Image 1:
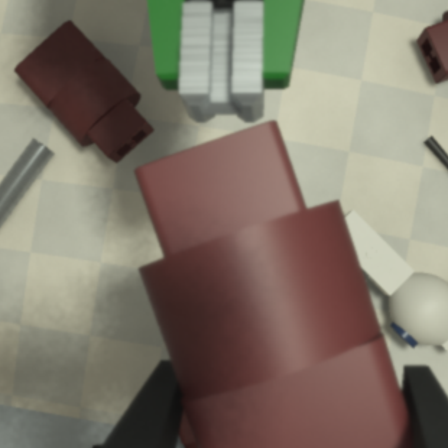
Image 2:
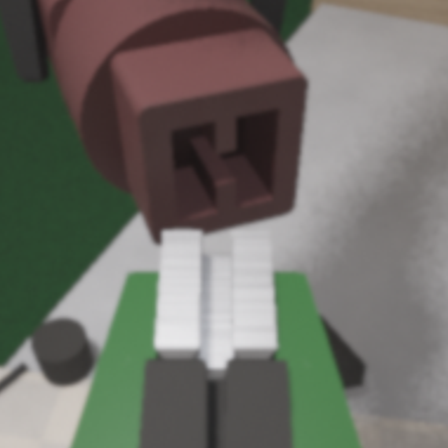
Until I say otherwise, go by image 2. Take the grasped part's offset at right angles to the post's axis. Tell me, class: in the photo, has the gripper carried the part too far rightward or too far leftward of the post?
It has carried it too far rightward.

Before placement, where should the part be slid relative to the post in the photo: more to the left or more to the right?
It should be slid more to the left.

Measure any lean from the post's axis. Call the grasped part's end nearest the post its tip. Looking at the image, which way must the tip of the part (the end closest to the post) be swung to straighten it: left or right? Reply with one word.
left

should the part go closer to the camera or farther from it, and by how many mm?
farther from the camera, 9.3 mm

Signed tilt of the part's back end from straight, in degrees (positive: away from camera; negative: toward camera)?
+8.7°

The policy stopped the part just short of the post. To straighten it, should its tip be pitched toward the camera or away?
Its tip should be pitched away from the camera.
